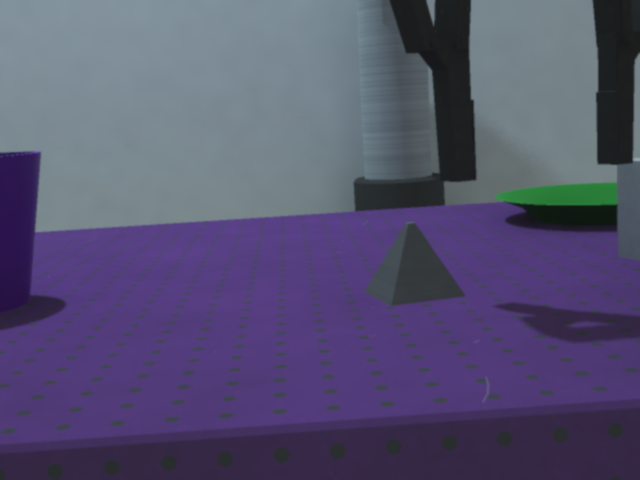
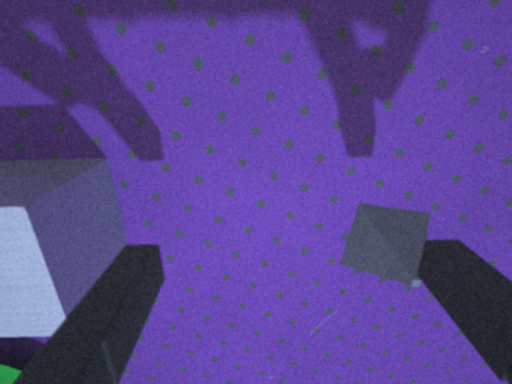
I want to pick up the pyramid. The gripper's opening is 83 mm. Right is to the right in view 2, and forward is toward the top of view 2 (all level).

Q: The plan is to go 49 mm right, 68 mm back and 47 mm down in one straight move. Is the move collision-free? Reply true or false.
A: true
